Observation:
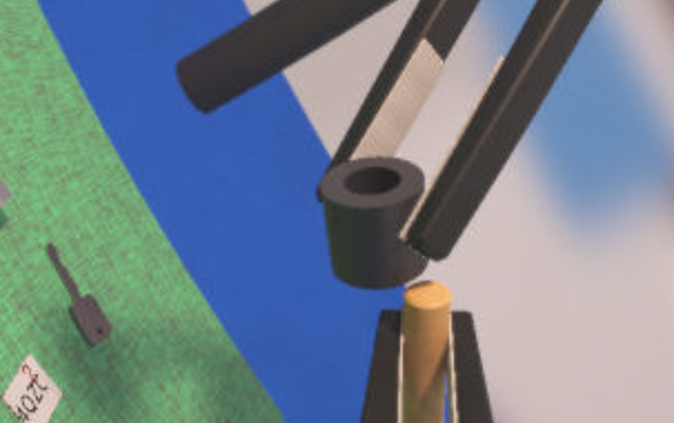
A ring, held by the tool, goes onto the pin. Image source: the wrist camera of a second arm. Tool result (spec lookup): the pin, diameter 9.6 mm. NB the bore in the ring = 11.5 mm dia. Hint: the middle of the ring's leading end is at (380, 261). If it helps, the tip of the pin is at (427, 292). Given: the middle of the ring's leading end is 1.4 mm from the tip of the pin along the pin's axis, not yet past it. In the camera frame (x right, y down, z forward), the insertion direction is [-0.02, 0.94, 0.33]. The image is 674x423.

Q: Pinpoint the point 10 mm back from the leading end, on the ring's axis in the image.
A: (376, 221)
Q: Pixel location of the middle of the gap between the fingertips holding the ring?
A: (374, 230)
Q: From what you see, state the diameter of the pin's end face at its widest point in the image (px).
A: 41
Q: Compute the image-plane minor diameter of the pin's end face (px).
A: 23
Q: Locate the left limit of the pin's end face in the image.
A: (406, 291)
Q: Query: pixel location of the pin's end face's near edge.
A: (427, 303)
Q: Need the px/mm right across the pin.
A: 5.0
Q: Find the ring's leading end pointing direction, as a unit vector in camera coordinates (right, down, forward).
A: [0.06, 0.92, 0.38]
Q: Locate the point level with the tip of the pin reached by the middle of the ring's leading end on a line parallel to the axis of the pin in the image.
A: (380, 266)
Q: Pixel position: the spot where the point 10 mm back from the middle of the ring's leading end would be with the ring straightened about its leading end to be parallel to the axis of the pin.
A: (380, 220)
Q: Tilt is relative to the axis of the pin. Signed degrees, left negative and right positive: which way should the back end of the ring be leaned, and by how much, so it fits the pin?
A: +5°
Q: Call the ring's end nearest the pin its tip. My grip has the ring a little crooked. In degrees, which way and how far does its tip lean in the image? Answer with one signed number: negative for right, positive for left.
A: -5°
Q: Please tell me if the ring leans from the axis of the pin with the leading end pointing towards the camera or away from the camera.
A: Away
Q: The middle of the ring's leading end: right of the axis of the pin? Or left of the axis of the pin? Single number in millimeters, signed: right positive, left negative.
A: -9.9
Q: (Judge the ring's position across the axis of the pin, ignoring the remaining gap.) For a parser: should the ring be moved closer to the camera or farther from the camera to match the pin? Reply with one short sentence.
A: It should be moved closer to the camera.
